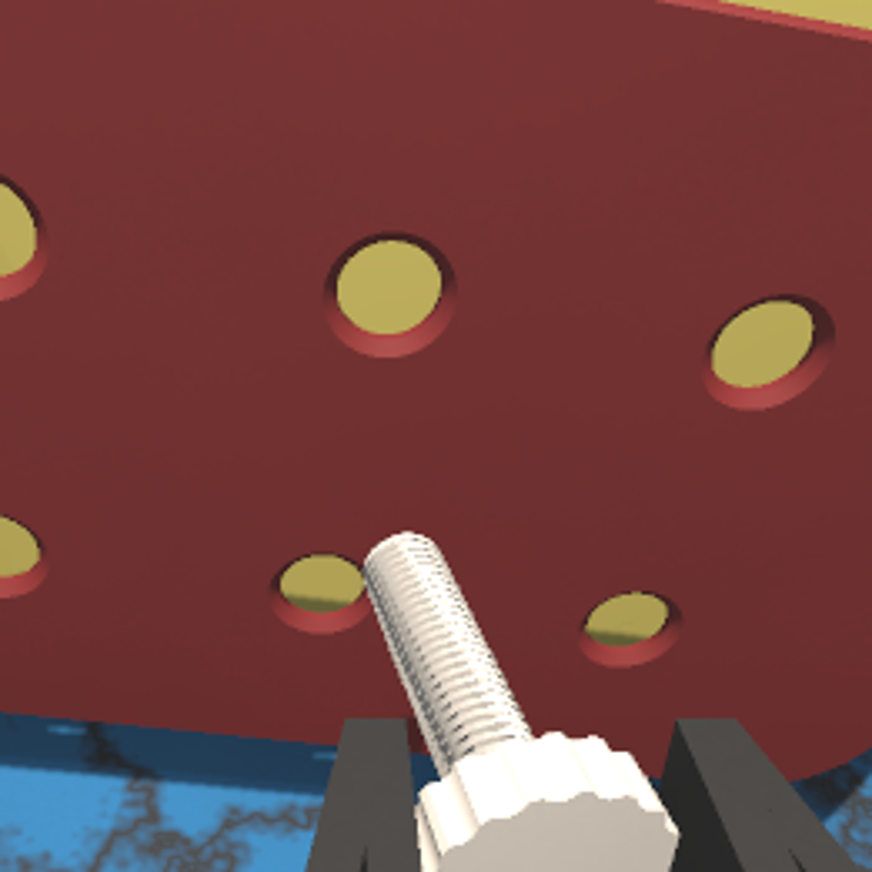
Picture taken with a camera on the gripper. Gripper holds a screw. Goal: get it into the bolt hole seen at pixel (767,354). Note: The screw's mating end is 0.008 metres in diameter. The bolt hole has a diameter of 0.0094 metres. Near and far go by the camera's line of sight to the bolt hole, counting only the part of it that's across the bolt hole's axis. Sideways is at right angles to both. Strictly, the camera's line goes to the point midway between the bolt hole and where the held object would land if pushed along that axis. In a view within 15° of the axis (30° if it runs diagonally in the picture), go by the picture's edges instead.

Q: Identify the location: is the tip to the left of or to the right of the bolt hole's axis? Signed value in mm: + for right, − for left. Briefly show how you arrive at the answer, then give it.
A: Tip at (401, 565), bolt hole at (767, 354)
Gap along the axis ≈ 8.7 mm
Pushed straight in, it lands at (395, 511)
Its miss has a component of 401.9 px left
Scale that way ≈ 10.65 px/mm
Offset = 401.9 / 10.65 = 37.7 mm
Answer: -37.7
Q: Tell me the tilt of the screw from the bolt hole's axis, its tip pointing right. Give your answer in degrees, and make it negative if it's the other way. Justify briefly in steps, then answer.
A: Tip at (401, 565)
30 mm back along its center line: (500, 788)
If it were straight, that would be at (429, 820)
The difference has a component of 77.8 px right
At about 13.05 px/mm, that's 77.8 / 13.05 = 6.0 mm
Its tail end leans asin(6.0 / 30) = 12° that way, so its tip points left
Answer: -12
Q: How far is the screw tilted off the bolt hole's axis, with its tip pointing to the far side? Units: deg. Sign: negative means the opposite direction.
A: 1
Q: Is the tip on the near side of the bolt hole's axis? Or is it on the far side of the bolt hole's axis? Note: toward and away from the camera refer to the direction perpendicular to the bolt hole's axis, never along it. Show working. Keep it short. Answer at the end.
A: Tip at (401, 565), bolt hole at (767, 354)
Gap along the axis ≈ 8.7 mm
Pushed straight in, it lands at (395, 511)
Its miss has a component of 21.5 px to the far side
Scale that way ≈ 8.33 px/mm
Offset = 21.5 / 8.33 = 2.6 mm
Answer: Far side
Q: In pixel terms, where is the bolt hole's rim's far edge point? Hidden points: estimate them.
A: (775, 394)
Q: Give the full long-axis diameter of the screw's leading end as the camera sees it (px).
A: 79
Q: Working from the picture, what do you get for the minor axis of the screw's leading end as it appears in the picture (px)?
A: 62
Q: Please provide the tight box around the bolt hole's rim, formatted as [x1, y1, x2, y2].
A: [715, 307, 820, 398]
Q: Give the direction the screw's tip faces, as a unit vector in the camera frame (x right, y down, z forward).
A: [-0.18, -0.58, 0.79]
